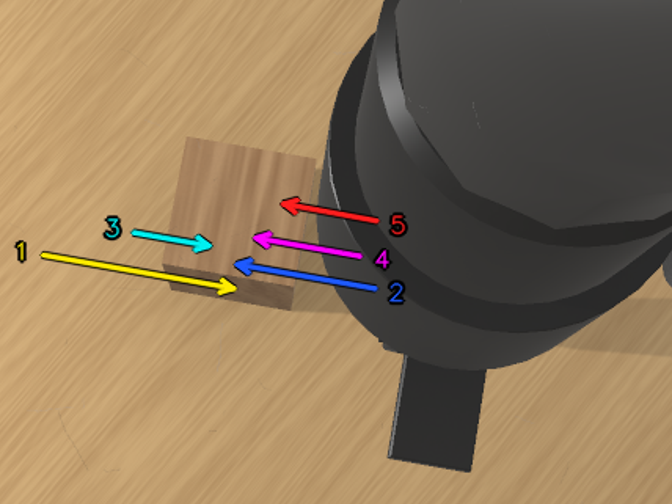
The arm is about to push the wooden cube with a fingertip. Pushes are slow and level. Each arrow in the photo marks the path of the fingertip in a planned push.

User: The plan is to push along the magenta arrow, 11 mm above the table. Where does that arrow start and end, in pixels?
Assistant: From [359, 256] to [256, 237]

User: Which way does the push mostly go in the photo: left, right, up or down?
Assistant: left

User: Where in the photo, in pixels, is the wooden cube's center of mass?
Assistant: [240, 227]

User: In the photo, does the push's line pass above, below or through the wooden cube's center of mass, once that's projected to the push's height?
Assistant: Through it

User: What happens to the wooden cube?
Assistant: It slides along with almost no turn.
